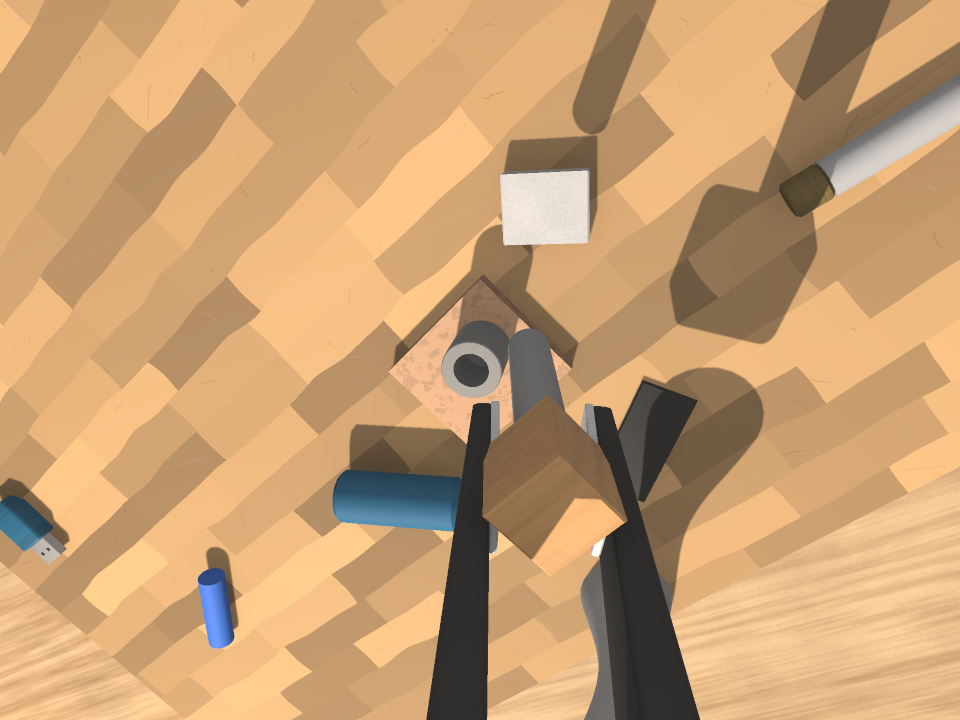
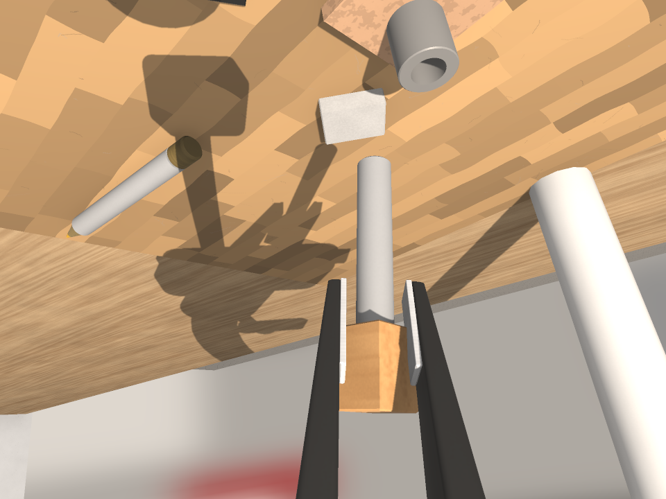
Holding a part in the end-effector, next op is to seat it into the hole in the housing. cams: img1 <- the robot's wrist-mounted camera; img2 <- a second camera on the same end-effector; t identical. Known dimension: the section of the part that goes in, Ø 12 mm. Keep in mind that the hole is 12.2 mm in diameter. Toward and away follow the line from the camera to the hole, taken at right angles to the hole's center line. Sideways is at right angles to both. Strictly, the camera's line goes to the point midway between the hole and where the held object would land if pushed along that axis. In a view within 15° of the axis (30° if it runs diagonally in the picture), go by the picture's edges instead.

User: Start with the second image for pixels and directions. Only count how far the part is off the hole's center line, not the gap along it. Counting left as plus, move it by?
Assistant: -25 mm
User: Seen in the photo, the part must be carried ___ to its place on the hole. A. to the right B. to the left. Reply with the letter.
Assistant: A
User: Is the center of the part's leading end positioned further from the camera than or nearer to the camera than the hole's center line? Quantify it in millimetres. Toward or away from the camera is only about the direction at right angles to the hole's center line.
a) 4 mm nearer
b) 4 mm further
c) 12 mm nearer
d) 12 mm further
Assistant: d
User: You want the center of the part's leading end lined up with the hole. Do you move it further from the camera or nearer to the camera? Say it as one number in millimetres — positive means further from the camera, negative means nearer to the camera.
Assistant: -12
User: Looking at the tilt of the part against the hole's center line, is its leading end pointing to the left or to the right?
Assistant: Right
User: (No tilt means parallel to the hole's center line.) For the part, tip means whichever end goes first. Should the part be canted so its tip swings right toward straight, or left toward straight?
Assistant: Left
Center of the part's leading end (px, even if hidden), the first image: (528, 347)
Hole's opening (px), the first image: (471, 370)
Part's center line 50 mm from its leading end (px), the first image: (541, 428)
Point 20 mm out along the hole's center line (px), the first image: (458, 395)
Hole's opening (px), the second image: (428, 71)
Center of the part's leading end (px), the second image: (374, 164)
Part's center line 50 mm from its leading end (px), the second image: (374, 299)
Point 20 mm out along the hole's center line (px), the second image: (442, 119)
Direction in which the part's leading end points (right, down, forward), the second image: [0.03, -0.93, 0.36]
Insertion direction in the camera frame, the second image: [-0.14, -0.92, 0.37]
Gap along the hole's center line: 22 mm
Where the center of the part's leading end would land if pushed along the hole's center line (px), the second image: (363, 114)
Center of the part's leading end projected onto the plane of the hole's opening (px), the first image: (536, 322)
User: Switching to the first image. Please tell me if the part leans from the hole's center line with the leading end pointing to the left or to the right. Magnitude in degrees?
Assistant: Left, 9°
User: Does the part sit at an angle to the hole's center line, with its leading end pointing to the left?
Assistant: Yes
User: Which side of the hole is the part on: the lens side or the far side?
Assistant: the lens side
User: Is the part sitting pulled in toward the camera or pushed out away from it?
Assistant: Pulled in toward the camera, 25 mm.
